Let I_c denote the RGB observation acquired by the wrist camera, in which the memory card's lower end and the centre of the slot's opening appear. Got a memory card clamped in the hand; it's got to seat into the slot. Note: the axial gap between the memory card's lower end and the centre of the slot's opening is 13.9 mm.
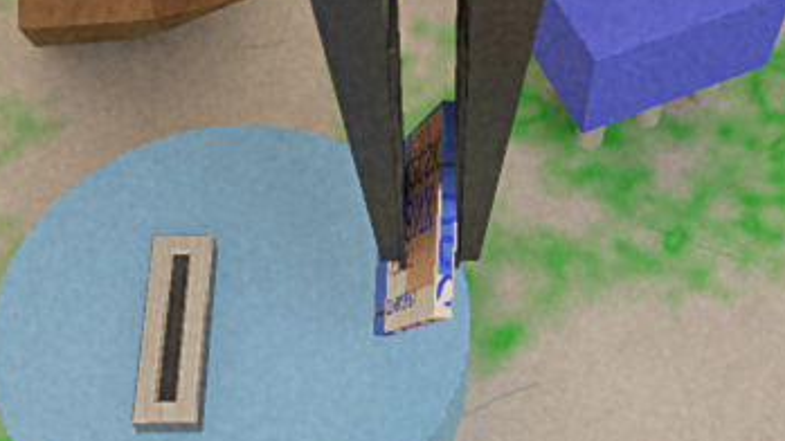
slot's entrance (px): (173, 323)
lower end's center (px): (384, 249)
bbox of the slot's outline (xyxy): [157, 252, 188, 399]
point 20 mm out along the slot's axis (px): (140, 249)
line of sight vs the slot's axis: 31°
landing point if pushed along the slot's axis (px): (388, 299)
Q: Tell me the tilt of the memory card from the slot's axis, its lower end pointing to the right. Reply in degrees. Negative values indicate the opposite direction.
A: -8
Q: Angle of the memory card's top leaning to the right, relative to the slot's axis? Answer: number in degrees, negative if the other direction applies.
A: 8
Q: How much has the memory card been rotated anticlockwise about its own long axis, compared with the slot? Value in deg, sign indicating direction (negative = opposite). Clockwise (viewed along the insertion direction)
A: 0
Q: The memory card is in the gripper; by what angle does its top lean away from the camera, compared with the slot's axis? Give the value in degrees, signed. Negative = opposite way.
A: -27
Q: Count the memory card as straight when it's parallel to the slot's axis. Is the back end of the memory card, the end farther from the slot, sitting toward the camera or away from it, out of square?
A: Toward the camera
